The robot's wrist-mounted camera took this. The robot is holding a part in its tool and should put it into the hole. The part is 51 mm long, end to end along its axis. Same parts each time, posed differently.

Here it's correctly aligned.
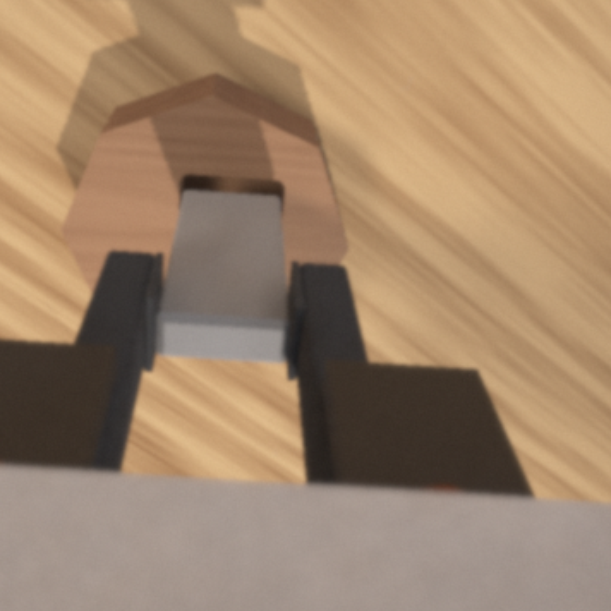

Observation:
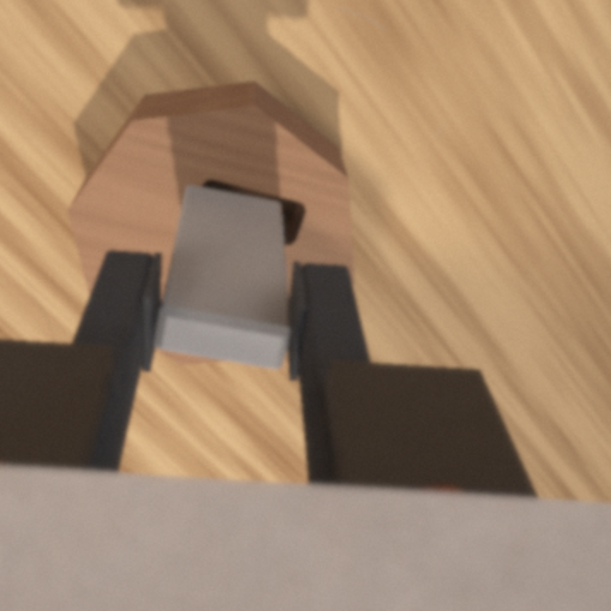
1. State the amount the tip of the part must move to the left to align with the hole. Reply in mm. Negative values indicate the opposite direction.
-4.1

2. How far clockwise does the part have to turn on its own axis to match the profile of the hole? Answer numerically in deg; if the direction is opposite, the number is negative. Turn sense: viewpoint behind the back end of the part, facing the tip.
4

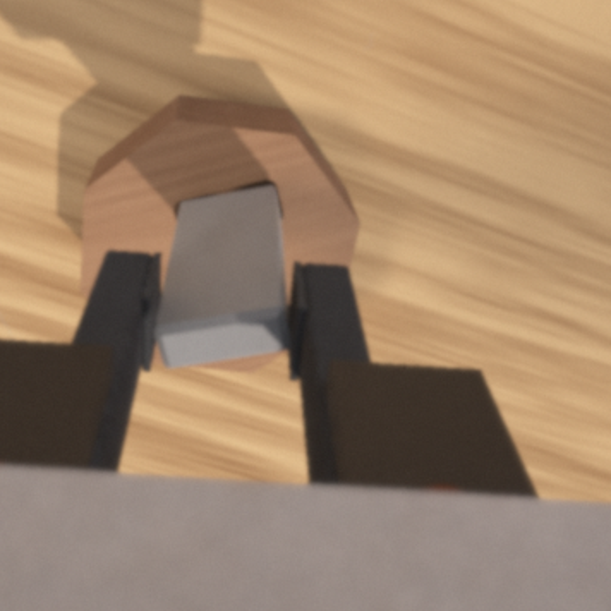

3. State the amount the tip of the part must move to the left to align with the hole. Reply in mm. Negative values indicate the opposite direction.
0.5

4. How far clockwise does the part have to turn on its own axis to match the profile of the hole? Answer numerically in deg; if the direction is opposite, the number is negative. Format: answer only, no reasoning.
-3

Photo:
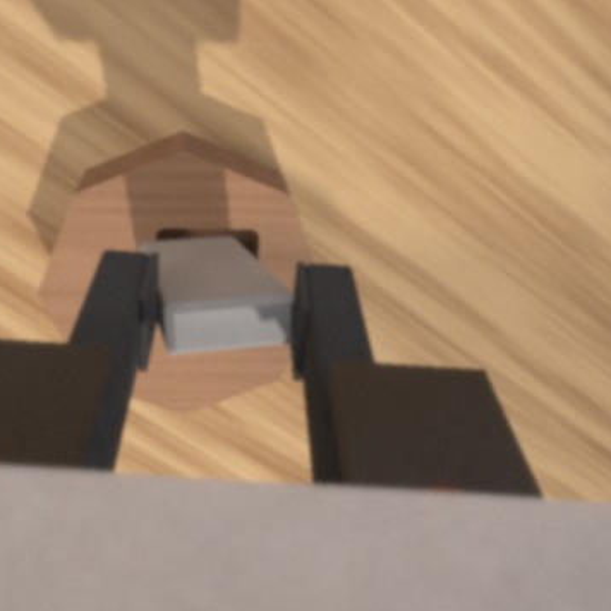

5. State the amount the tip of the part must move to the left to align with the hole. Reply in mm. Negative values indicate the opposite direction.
-4.2

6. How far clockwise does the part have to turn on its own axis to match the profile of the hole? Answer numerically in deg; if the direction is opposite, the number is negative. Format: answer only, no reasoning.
2

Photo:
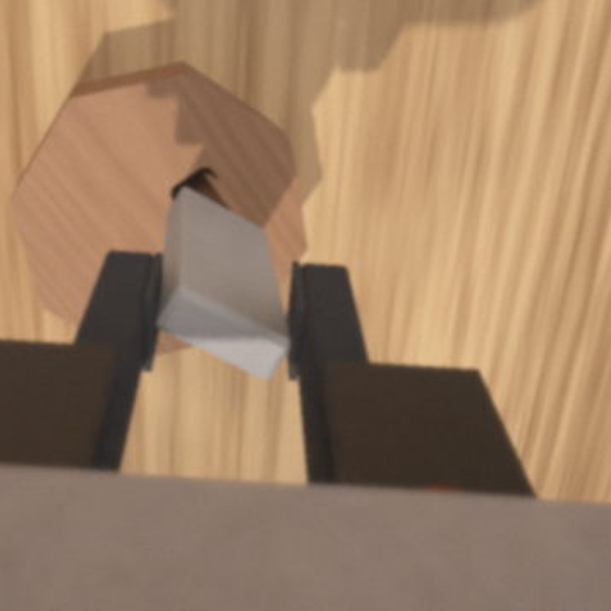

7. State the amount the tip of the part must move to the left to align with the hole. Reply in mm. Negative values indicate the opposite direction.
-0.4

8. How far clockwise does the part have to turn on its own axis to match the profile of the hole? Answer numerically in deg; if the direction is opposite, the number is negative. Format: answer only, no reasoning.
26

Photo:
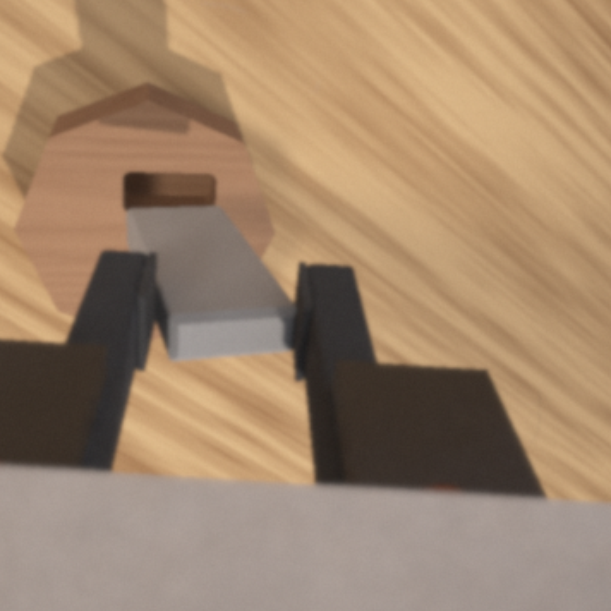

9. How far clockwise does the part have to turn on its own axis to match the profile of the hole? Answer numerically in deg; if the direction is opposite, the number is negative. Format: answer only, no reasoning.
0

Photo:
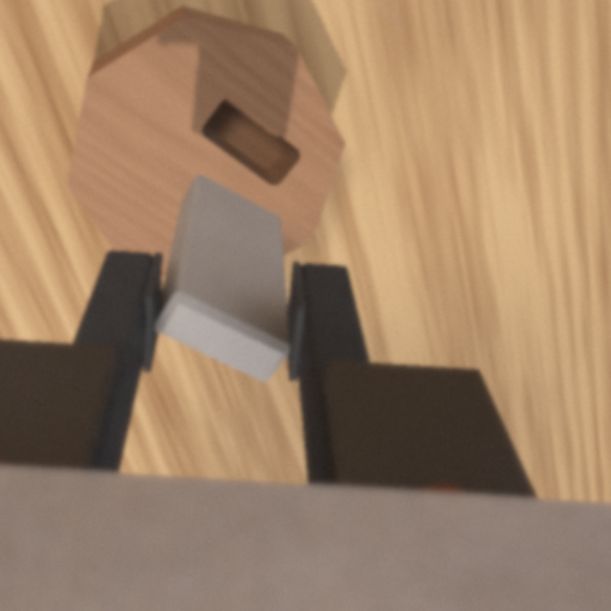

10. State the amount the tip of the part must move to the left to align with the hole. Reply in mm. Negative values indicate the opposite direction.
-8.7

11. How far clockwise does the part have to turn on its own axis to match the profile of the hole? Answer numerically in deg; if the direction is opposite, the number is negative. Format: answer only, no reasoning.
9

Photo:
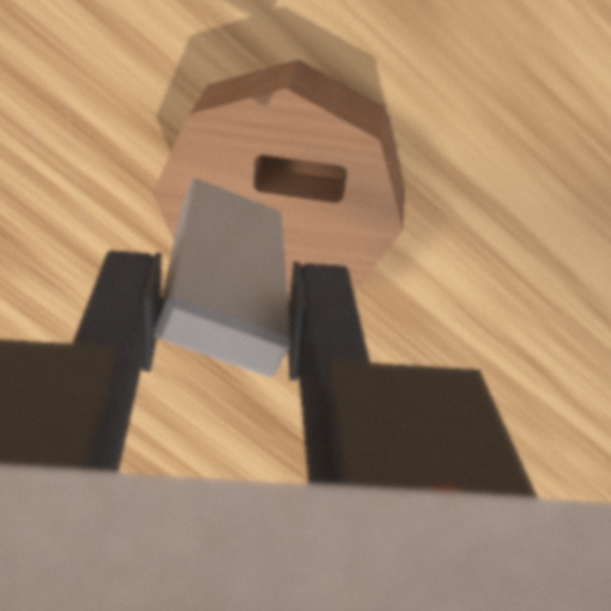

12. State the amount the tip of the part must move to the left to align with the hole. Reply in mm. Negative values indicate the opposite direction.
-12.1

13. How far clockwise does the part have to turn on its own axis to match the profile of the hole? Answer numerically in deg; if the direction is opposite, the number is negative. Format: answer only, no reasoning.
-19
